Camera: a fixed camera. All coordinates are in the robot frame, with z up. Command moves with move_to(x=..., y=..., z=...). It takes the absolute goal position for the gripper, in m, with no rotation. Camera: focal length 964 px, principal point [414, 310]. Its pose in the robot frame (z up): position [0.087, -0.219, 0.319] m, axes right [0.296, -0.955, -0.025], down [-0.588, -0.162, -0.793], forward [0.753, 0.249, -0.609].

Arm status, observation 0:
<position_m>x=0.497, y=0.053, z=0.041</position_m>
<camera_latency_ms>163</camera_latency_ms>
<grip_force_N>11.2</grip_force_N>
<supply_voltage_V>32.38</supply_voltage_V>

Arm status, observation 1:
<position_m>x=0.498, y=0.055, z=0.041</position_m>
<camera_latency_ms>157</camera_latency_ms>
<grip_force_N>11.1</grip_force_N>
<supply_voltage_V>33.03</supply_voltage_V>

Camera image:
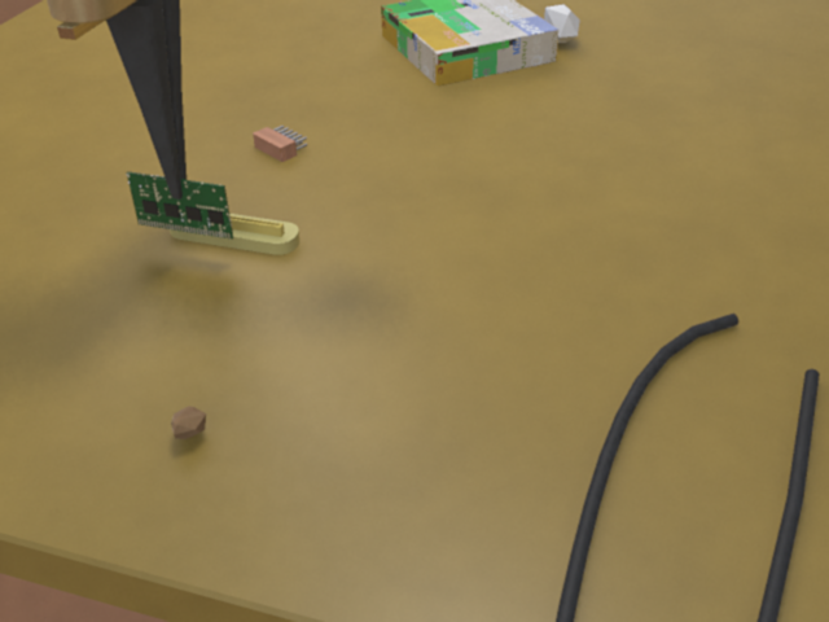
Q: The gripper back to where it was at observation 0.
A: move_to(x=0.497, y=0.053, z=0.041)
